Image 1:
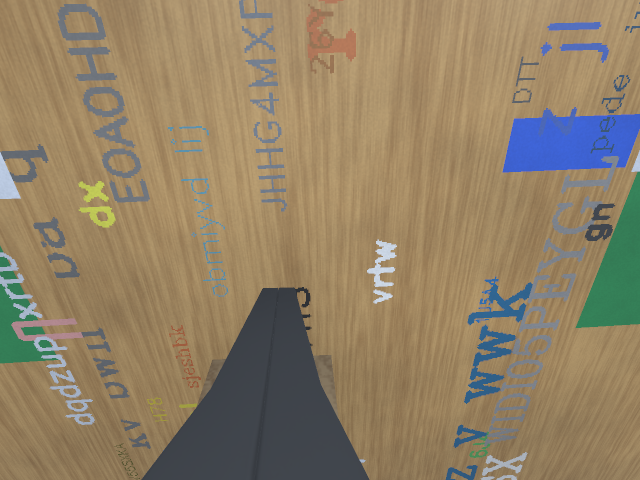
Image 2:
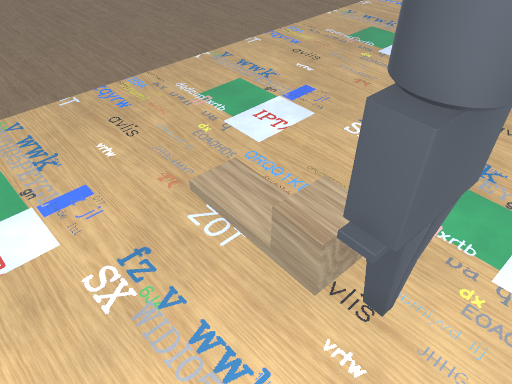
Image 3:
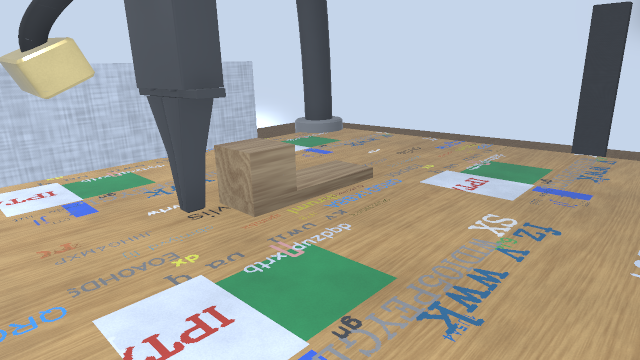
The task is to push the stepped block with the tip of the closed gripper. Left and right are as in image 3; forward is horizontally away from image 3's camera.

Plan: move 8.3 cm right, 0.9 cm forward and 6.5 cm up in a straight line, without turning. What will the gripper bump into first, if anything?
The stepped block
